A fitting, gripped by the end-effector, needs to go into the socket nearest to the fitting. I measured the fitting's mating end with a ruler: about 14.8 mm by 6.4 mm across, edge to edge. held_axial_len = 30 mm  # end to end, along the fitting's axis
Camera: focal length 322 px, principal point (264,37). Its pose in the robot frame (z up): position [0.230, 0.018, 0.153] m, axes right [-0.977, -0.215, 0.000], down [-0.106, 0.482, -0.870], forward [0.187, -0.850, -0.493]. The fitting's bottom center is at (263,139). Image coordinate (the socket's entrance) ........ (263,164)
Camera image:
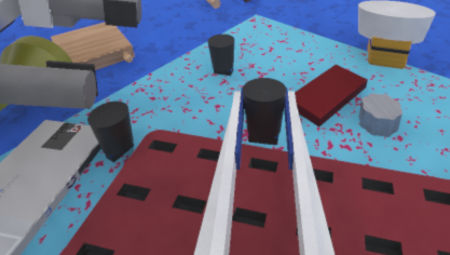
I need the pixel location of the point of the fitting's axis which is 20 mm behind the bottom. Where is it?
(264,107)

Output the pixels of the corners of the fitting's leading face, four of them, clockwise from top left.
(251,134), (278,137), (276,145), (249,142)

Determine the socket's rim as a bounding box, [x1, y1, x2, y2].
[247, 157, 278, 172]

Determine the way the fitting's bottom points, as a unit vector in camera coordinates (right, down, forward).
[-0.01, 0.92, 0.40]

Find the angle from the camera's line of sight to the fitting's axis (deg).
49

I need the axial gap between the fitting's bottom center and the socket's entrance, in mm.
16.4

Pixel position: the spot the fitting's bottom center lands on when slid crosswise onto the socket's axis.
(263,142)

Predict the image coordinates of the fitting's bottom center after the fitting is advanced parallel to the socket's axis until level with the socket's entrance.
(263,161)

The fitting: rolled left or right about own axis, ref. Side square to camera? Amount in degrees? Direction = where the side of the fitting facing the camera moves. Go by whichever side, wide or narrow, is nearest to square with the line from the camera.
8 degrees left

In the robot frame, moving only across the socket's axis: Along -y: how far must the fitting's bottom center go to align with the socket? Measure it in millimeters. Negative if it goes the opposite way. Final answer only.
-2.0

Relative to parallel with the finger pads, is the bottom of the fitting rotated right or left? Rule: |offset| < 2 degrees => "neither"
neither

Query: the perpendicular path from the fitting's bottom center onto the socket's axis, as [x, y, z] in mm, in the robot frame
[-0.2, 2.0, 0.0]

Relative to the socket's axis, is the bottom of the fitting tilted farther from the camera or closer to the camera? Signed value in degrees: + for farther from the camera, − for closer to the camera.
-6

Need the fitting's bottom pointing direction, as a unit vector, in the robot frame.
[-0.01, 0.11, -0.99]

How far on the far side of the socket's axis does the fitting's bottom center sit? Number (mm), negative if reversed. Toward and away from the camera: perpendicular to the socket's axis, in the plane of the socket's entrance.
2.0

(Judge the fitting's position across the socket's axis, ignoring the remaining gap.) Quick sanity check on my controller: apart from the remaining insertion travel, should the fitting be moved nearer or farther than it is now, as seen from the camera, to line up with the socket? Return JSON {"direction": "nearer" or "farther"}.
{"direction": "nearer"}

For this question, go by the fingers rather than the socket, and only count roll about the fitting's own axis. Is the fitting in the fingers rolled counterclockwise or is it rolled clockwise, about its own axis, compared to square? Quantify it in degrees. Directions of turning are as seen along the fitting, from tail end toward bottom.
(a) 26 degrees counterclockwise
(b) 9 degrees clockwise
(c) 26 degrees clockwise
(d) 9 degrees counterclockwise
b
